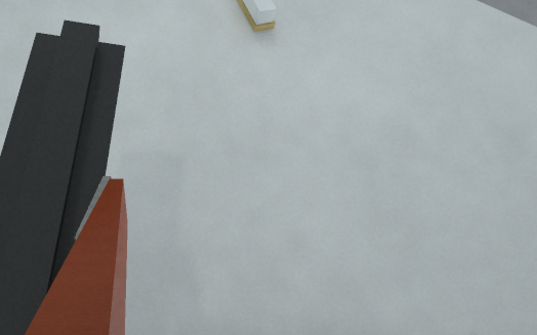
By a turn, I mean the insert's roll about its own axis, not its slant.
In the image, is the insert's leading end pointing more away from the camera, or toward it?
Away
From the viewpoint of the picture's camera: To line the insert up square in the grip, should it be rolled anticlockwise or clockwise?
Anticlockwise
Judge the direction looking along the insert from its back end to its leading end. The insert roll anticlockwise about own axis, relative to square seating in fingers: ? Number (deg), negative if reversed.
-15.6
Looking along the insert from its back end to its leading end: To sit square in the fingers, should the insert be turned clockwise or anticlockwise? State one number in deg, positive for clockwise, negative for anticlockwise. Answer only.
-15.6
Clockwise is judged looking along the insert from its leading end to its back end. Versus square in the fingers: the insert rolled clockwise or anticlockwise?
Anticlockwise
